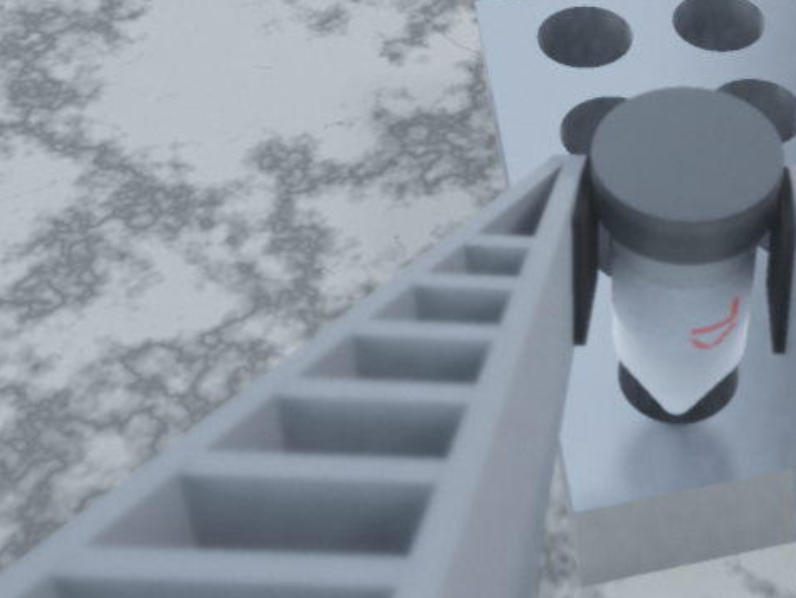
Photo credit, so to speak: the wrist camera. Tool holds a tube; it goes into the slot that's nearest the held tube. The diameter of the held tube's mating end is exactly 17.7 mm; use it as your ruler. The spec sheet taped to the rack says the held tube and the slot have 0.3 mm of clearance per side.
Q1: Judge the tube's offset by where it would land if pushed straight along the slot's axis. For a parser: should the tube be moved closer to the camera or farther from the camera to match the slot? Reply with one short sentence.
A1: It should be moved farther from the camera.
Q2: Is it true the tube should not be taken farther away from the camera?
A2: No
